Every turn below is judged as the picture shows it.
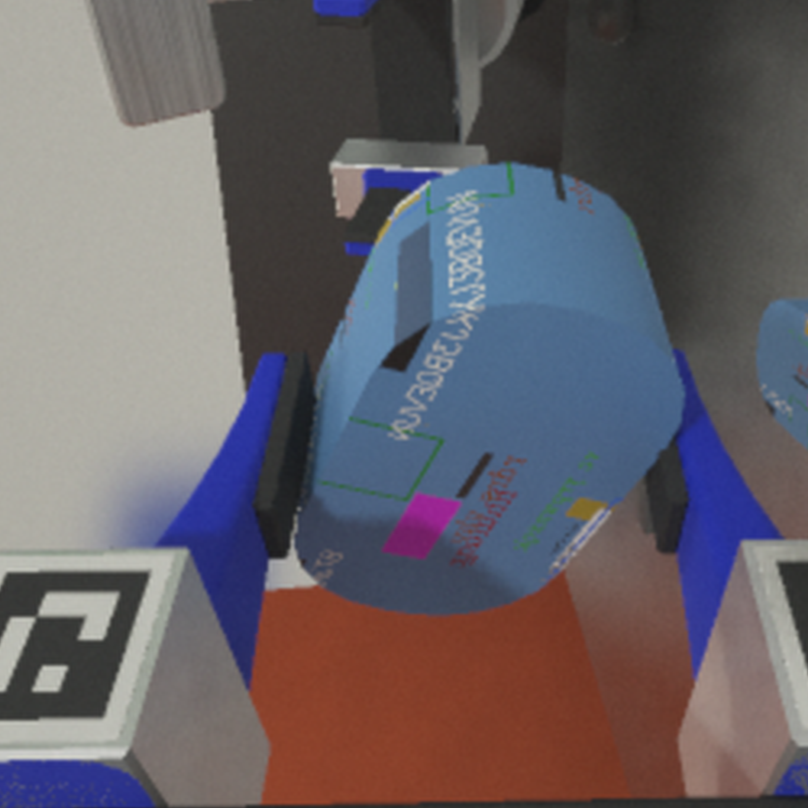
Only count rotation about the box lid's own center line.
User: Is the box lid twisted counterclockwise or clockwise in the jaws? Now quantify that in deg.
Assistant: clockwise, 24.0°
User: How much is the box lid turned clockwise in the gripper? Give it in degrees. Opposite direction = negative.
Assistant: 24.0
